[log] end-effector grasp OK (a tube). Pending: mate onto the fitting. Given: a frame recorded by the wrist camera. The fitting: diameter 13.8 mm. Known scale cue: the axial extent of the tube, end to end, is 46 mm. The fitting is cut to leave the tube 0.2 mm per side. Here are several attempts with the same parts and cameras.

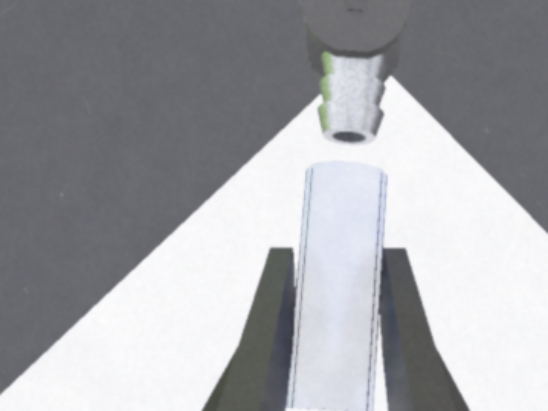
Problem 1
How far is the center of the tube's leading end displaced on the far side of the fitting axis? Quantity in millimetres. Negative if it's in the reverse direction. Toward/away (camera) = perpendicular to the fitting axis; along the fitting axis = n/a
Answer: +0.1
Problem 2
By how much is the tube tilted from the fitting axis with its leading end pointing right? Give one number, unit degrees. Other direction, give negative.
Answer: 0
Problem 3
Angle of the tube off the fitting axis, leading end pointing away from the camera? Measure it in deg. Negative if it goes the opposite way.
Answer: 0

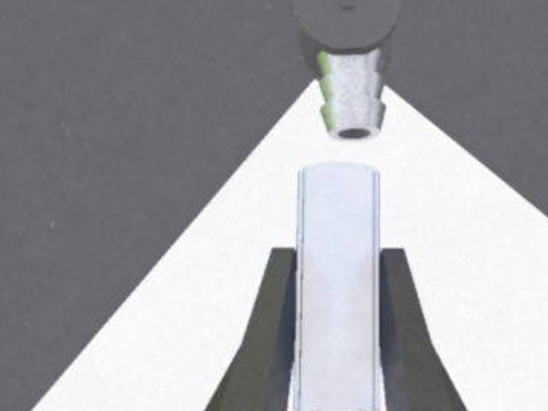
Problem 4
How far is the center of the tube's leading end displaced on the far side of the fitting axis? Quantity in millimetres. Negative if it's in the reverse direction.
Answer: -0.9
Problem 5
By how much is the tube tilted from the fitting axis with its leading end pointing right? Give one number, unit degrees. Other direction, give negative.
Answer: +3
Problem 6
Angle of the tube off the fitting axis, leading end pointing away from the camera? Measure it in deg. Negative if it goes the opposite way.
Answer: 0

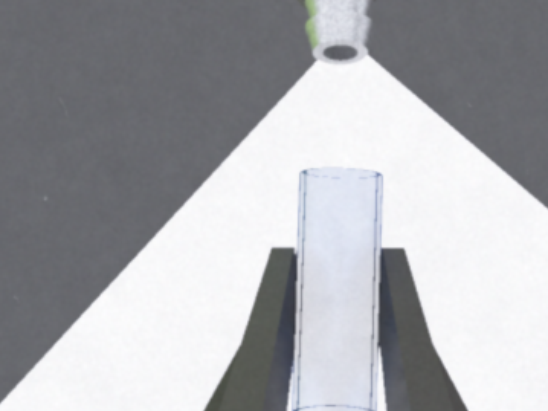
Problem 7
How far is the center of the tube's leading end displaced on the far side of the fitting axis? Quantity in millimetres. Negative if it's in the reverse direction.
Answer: +4.8
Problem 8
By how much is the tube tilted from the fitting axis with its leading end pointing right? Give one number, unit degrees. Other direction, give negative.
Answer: +3
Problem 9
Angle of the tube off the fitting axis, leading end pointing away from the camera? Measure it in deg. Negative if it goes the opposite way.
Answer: -10

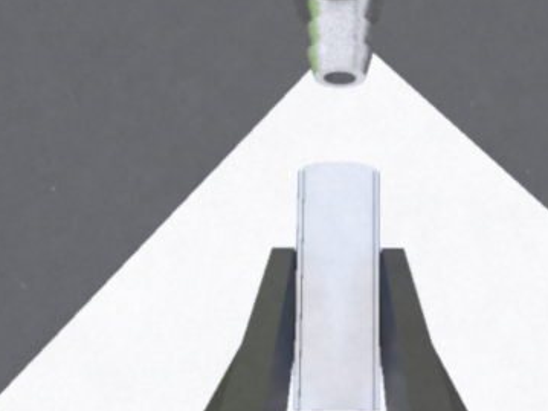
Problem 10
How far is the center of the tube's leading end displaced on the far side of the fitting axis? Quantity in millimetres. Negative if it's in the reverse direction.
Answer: 0.0
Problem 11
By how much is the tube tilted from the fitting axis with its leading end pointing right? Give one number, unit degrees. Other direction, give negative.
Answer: 0
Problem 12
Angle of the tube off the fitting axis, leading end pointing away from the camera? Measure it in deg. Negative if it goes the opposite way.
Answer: 0
